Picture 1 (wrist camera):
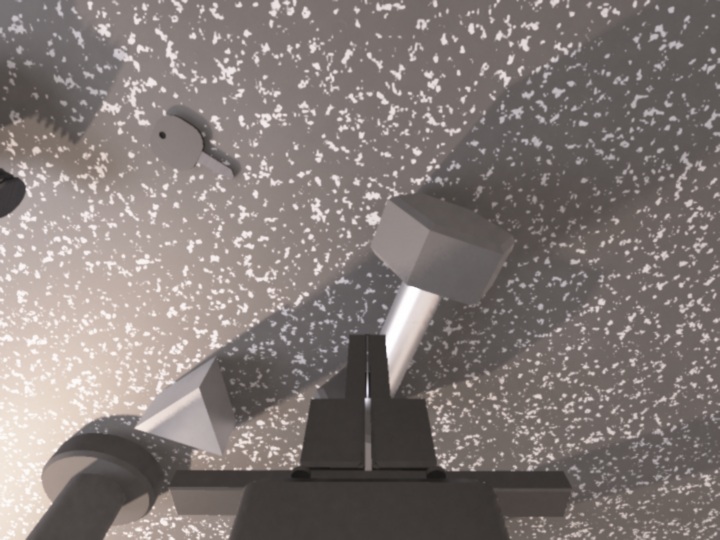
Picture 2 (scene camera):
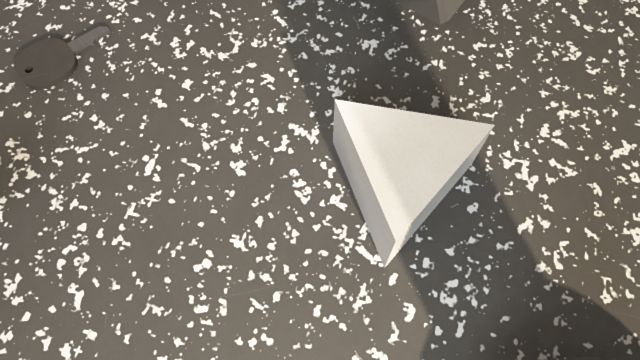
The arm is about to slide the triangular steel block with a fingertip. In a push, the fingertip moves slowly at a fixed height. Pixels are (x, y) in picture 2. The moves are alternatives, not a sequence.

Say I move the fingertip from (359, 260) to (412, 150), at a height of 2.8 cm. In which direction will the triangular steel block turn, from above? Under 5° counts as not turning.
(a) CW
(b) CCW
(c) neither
b

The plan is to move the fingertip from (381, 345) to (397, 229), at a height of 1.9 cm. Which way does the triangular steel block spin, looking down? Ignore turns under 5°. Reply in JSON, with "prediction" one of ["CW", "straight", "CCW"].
{"prediction": "straight"}

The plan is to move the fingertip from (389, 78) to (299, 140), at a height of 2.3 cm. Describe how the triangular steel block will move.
It slides, and turns counterclockwise by about 30° (seen from above).

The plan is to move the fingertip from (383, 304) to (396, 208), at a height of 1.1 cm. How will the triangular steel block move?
It slides along with almost no turn.

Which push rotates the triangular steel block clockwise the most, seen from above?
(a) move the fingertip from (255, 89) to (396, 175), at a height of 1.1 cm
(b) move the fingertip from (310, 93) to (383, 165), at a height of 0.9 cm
(a)
